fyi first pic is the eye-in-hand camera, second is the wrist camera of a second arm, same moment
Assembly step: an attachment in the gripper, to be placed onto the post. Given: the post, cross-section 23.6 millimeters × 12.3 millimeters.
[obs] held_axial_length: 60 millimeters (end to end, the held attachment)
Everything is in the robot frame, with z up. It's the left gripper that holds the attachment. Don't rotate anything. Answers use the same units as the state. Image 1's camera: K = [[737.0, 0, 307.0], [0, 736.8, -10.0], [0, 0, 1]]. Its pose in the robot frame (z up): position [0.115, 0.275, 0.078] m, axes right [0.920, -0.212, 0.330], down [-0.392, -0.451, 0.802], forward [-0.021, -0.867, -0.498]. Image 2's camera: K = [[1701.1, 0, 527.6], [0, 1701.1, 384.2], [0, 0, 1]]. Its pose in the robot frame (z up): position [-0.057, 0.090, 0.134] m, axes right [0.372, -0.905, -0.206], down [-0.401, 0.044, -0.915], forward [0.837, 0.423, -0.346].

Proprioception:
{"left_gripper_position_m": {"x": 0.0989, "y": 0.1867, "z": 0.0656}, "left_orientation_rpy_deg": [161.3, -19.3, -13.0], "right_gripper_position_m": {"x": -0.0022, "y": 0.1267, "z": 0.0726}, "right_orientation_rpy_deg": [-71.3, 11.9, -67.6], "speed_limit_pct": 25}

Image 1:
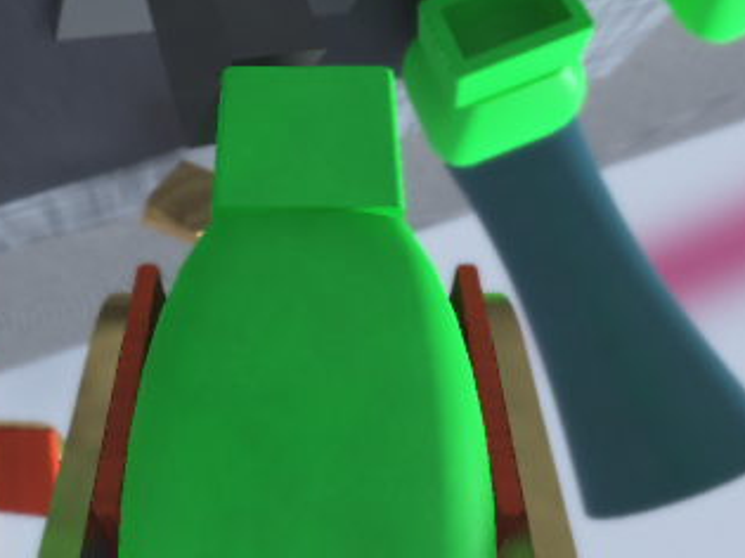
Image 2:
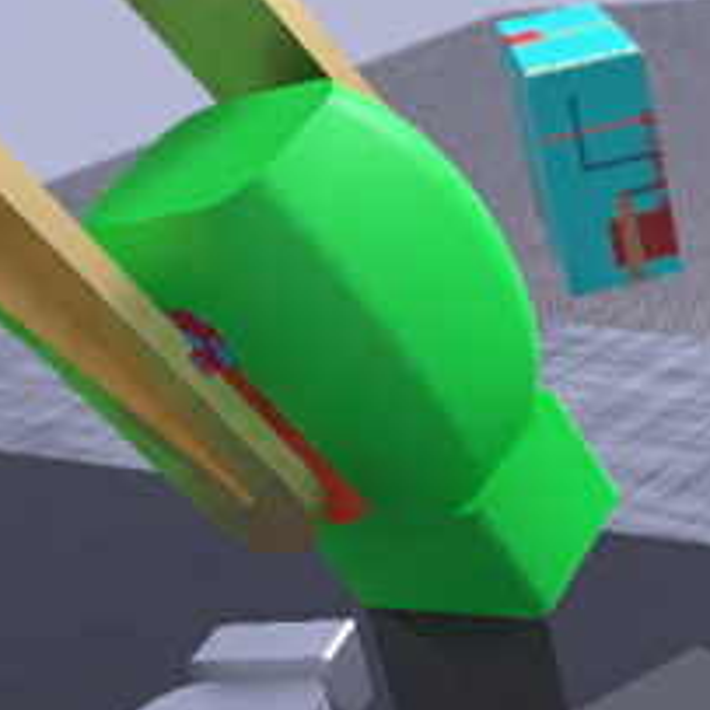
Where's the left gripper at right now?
{"x": 0.0989, "y": 0.1867, "z": 0.0656}
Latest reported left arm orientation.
[161.3, -19.3, -13.0]
